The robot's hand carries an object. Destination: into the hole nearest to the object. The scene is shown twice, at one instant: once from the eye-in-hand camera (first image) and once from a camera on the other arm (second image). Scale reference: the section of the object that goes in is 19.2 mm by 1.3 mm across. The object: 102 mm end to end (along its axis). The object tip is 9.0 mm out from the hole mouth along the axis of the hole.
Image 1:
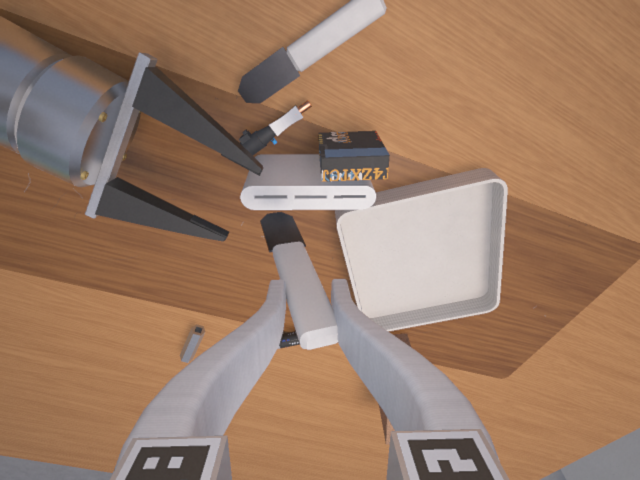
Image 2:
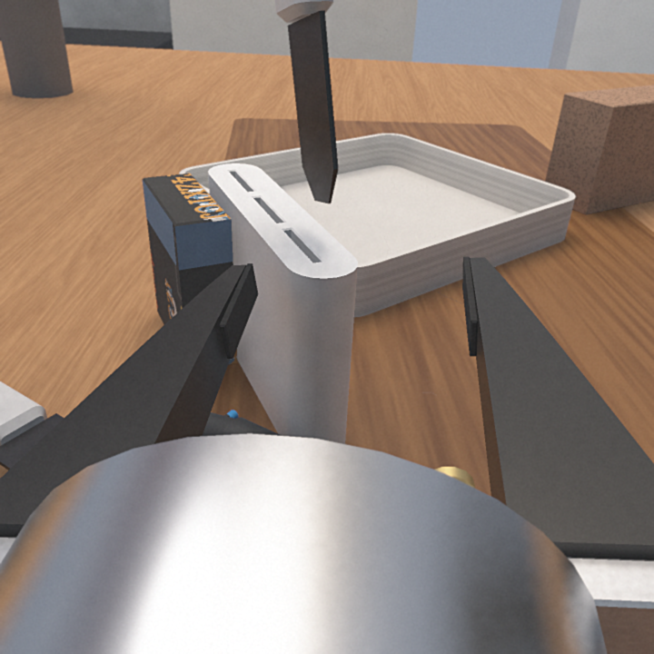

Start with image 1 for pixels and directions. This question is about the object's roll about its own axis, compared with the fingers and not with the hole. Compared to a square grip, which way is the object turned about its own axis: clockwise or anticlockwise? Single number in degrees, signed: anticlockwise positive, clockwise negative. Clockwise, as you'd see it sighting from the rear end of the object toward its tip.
0
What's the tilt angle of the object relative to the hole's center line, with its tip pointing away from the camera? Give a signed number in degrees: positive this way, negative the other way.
5
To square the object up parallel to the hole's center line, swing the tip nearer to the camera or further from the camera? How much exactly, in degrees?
Nearer, 5°
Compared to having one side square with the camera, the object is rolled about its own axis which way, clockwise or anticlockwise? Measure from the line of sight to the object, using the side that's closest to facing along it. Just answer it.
Clockwise
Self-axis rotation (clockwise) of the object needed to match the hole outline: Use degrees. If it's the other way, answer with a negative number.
0
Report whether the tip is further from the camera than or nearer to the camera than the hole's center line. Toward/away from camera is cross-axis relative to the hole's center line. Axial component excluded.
Further
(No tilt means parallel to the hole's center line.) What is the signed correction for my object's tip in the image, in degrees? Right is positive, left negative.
14°
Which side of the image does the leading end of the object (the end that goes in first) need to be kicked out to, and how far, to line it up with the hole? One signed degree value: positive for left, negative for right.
-14°
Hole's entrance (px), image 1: (270, 197)
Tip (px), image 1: (274, 213)
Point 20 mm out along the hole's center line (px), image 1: (267, 213)
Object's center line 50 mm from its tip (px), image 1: (292, 260)
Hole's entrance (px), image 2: (301, 244)
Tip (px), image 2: (322, 202)
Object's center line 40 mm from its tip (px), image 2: (304, 16)
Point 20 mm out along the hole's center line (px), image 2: (303, 161)
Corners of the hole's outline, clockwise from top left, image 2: (283, 229), (291, 228), (322, 260), (314, 262)
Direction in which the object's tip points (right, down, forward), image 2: [0.09, 0.94, 0.32]
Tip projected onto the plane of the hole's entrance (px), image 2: (321, 237)
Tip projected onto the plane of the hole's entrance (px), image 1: (275, 205)
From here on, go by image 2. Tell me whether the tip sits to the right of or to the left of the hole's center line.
Right
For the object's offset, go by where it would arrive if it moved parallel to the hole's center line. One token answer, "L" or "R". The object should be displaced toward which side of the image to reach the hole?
L
